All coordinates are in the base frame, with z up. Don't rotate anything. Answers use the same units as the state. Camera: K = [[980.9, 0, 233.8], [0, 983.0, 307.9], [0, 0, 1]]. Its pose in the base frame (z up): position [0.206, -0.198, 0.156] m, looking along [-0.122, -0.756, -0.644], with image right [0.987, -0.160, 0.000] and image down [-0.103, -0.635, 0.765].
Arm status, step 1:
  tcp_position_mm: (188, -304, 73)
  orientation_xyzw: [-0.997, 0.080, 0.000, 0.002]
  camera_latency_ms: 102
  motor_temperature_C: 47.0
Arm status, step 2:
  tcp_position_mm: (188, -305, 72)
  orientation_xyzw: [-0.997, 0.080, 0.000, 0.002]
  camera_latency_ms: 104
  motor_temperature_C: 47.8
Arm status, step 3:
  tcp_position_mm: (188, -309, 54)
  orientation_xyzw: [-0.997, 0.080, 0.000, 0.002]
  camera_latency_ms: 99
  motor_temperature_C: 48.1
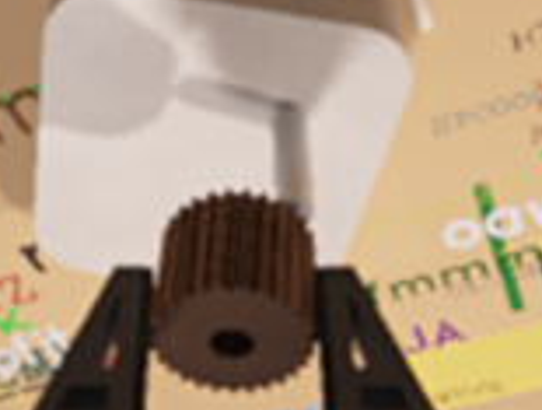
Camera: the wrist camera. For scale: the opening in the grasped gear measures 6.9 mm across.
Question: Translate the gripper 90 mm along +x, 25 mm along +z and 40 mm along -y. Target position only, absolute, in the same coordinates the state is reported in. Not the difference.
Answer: (278, -349, 79)
